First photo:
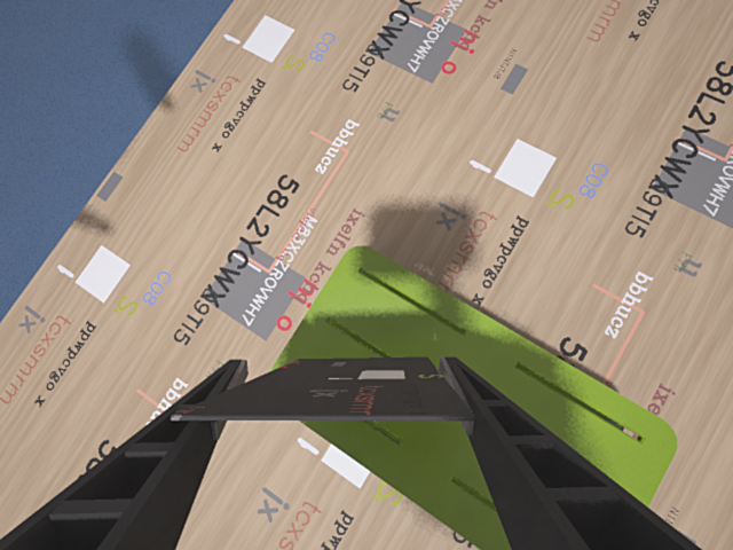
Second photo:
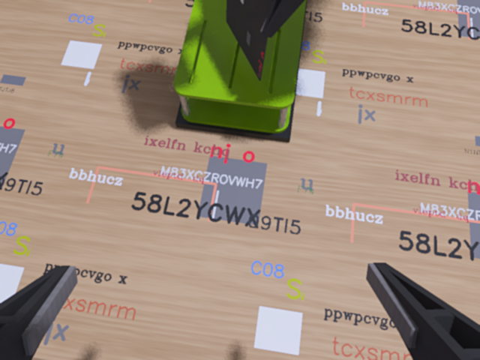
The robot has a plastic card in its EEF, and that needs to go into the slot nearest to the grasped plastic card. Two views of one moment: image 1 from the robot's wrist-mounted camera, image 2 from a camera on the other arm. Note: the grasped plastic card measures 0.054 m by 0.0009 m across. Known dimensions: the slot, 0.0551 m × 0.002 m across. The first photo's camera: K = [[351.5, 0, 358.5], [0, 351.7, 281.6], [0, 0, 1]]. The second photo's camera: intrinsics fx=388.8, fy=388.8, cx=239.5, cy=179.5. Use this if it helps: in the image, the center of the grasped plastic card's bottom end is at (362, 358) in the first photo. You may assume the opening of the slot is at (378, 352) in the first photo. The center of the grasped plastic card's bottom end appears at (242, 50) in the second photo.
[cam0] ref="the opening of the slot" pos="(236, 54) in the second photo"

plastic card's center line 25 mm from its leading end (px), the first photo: (355, 367)
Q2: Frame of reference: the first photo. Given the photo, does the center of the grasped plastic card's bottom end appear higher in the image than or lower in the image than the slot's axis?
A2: lower
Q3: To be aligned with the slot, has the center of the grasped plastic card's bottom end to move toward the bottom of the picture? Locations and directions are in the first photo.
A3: no
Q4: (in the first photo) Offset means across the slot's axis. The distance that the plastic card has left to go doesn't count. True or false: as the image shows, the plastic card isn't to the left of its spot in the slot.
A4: False
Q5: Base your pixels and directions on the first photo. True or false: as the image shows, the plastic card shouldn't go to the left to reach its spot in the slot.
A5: True
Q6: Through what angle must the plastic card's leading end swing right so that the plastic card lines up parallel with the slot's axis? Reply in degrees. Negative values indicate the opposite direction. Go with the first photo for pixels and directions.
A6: -1
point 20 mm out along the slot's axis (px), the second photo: (235, 34)
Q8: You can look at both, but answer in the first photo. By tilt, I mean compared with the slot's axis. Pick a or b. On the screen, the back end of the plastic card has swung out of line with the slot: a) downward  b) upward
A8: a
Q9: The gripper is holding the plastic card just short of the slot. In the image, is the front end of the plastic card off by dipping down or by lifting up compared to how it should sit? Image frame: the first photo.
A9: up
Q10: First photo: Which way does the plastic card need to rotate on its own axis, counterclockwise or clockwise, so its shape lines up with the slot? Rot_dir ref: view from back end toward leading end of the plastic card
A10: clockwise
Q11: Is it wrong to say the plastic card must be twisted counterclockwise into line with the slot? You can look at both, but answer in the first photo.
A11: Yes
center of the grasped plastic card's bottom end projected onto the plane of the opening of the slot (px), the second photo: (242, 60)
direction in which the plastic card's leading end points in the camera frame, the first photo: [0.10, 0.10, 0.99]
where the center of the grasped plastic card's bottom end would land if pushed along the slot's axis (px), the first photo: (364, 357)
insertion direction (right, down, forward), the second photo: [0.01, 0.36, 0.93]
